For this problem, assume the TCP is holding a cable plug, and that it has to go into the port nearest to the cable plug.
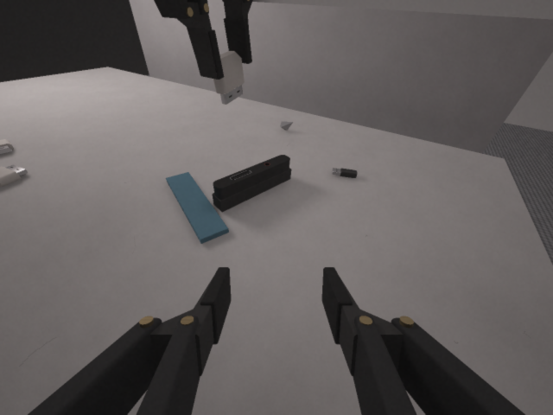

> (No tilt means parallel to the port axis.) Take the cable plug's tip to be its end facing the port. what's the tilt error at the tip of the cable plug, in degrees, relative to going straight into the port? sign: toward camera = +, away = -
-7°

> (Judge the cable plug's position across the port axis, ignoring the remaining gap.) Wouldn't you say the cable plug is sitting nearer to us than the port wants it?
No

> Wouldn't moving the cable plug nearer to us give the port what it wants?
Yes

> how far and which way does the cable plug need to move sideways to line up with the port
3 mm right

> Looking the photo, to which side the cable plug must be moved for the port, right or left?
Right

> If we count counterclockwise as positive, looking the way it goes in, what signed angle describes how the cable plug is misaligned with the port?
17°

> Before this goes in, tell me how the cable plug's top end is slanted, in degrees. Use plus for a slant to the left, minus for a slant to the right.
+6°

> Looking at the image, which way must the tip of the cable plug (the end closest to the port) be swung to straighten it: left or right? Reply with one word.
left

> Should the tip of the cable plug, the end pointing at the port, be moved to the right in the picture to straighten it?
No
